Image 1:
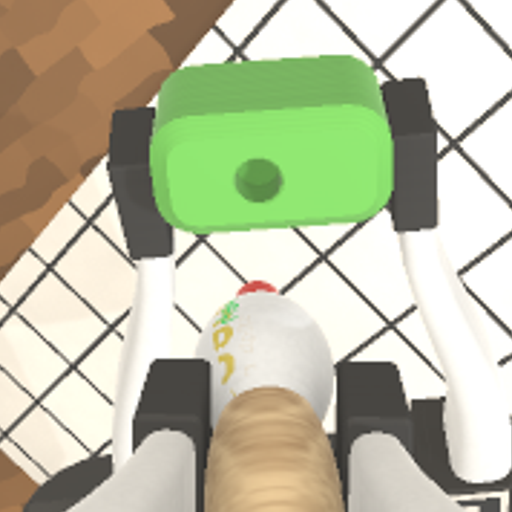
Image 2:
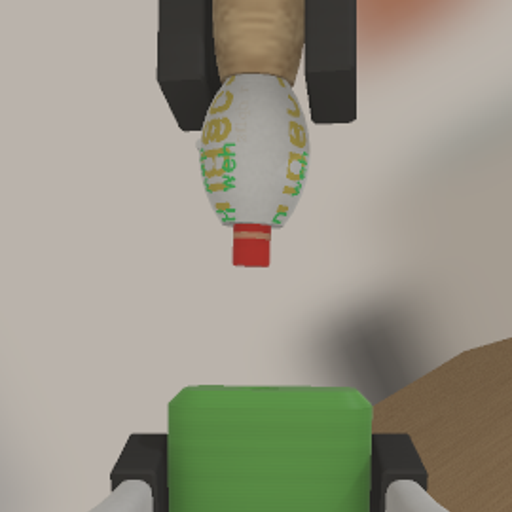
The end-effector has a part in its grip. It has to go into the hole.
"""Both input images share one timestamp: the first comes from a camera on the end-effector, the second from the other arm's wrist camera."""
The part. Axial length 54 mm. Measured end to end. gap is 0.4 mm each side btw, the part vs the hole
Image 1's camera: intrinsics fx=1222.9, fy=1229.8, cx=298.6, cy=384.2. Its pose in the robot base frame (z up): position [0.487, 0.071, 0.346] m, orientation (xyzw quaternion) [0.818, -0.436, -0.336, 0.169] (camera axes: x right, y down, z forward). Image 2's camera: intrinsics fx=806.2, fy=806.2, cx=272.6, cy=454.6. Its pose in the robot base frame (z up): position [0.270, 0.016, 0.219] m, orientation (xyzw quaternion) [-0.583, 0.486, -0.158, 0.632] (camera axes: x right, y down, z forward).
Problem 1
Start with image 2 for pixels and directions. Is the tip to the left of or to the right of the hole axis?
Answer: Left

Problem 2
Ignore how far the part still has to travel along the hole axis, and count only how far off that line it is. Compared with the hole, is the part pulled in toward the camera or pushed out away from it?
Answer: Pulled in

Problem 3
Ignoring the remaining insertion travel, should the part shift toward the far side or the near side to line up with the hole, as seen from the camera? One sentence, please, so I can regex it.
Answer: It should shift toward the far side.

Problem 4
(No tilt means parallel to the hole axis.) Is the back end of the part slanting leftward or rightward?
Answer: It slants rightward.

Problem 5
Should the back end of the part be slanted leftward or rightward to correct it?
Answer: It should be slanted leftward.
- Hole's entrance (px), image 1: (258,182)
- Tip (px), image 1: (257,299)
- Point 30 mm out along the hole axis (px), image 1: (259,290)
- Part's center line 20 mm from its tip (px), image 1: (264,389)
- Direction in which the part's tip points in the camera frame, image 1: [-0.07, -0.58, 0.81]
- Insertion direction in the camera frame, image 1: [-0.03, -0.57, 0.82]
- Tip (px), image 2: (250,266)
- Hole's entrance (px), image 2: (258,388)
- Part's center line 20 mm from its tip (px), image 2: (255,132)
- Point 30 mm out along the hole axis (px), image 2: (259,205)
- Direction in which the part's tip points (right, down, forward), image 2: [-0.04, 0.98, 0.17]
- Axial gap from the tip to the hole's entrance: 19.7 mm
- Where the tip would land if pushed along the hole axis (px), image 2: (250,391)
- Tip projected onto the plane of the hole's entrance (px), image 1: (256,228)
